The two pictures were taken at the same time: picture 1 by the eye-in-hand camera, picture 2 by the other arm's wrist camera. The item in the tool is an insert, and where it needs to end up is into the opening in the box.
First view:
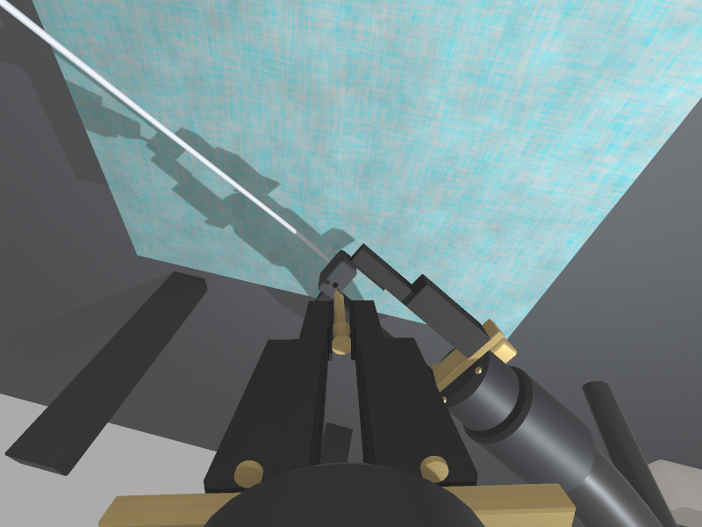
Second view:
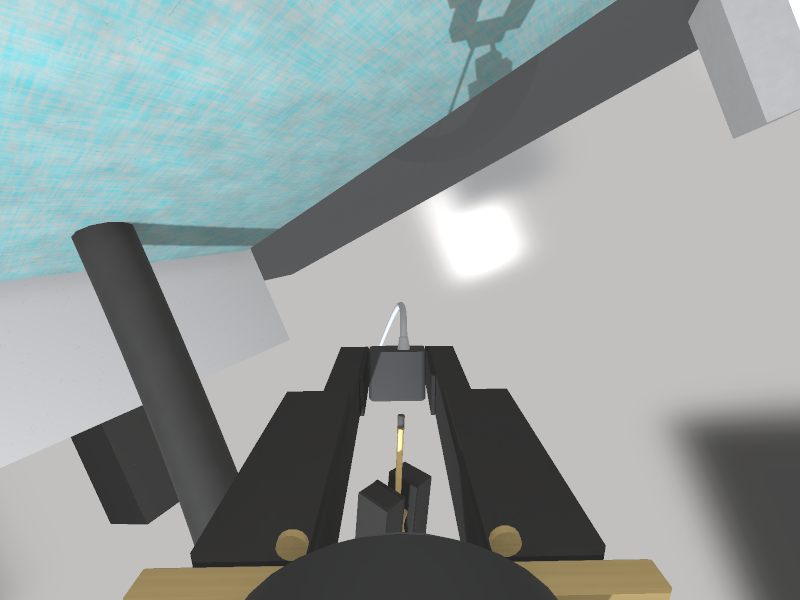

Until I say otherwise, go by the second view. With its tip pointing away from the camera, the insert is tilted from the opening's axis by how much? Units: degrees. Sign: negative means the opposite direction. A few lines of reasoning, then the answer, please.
Tip at [401, 415]
30 mm back along its center line: [398, 473]
If it were straight, that would be at [401, 473]
The difference has a component of 0.1 px nearer to the camera
At about 1.12 px/mm, that's 0.1 / 1.12 = 0.1 mm
Its tail end leans asin(0.1 / 30) = 0° that way
=> 0

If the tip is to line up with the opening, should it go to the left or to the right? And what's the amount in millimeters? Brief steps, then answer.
Tip at [401, 415], opening at [404, 396]
Gap along the axis ≈ 8.6 mm
Pushed straight in, it lands at [401, 398]
Its miss has a component of 3.1 px to the left
Scale that way ≈ 2.02 px/mm
Offset = 3.1 / 2.02 = 1.5 mm
=> 1.5 mm right
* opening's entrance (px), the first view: [335, 285]
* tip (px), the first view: [338, 290]
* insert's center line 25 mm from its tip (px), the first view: [339, 307]
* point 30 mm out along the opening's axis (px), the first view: [334, 306]
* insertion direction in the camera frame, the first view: [-0.03, -0.37, 0.93]
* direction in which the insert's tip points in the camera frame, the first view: [-0.07, -0.33, 0.94]
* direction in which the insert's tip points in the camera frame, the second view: [0.04, -1.00, -0.07]
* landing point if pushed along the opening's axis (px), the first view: [338, 284]

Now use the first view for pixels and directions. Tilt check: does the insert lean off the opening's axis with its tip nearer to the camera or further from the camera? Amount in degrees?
2° further

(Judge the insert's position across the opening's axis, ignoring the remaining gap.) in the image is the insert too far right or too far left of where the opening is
too far right

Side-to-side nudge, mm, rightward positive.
-2.3 mm
